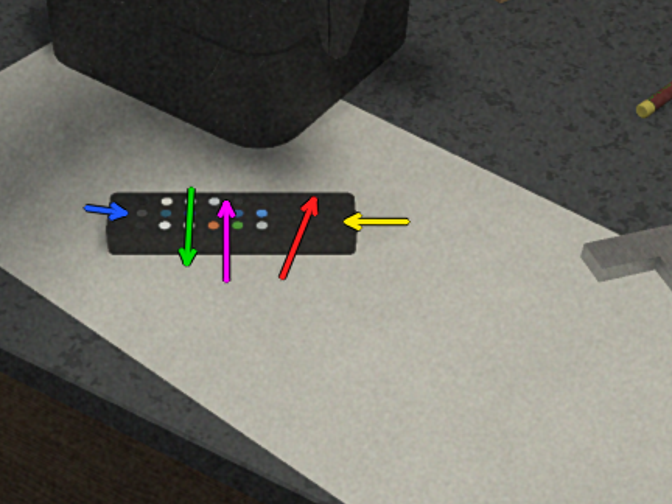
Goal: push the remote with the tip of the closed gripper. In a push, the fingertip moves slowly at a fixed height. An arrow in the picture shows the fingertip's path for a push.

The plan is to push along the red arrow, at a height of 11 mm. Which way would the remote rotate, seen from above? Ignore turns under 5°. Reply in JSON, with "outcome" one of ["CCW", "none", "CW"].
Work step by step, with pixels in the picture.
The push goes from (282, 277) to (313, 199).
In the picture, it goes mostly up.
The center of mass is at (232, 223).
The push's line passes right of the center of mass.
Pushing up, right of the center of mass, turns it counterclockwise.
Answer: {"outcome": "CCW"}
